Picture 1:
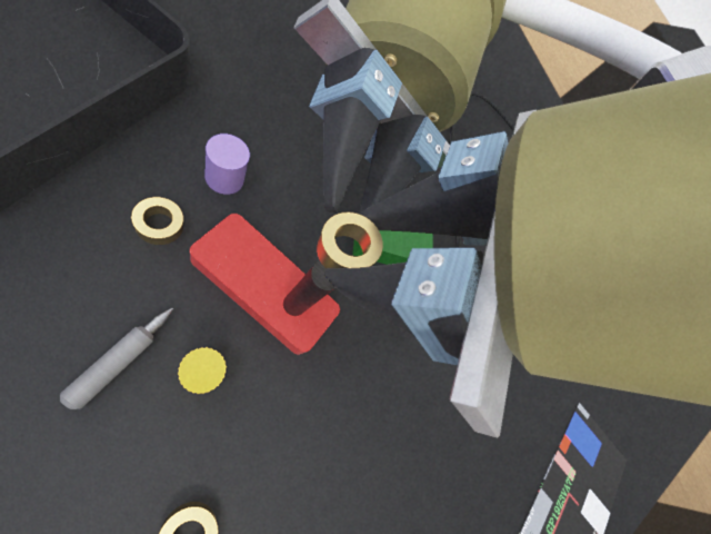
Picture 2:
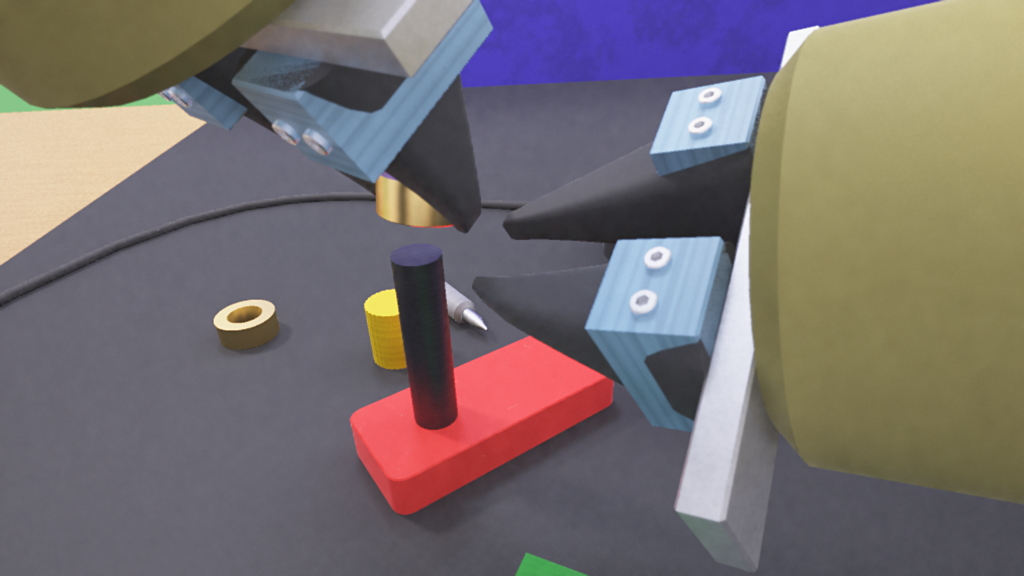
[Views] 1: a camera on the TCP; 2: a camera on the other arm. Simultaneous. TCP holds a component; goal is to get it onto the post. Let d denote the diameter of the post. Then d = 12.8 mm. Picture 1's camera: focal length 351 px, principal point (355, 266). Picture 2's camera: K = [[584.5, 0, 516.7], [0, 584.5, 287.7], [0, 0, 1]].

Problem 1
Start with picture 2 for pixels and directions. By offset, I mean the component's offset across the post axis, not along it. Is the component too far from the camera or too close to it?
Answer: Too close to the camera, by 5.4 mm.
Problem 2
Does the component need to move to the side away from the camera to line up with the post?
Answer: Yes
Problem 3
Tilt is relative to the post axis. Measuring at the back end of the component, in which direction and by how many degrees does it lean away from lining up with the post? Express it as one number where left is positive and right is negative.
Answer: -7.3°
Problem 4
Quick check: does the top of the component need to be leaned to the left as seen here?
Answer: Yes.
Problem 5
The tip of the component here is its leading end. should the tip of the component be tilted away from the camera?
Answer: yes
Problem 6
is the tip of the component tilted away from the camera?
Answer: no
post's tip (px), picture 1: (326, 274)
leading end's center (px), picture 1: (346, 251)
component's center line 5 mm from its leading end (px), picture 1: (349, 245)
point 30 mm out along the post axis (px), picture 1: (356, 247)
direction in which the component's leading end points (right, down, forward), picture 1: [-0.28, 0.40, 0.87]
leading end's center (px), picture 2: (425, 212)
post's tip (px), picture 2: (416, 254)
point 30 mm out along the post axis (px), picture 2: (401, 133)
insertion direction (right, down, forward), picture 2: [0.03, 0.87, 0.49]
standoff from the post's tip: 13.0 mm
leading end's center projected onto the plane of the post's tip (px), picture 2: (431, 262)
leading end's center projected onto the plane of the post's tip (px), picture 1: (334, 262)
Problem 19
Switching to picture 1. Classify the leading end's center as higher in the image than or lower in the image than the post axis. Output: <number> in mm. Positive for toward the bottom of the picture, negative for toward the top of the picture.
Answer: -5.6
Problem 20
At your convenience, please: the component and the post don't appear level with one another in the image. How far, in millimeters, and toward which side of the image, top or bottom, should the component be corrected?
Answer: Toward the bottom, 5.6 mm
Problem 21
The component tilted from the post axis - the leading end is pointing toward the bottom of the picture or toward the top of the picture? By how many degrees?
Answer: 4.5 degrees down
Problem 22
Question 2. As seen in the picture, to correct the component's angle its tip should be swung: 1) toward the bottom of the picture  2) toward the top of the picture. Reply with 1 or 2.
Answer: 2
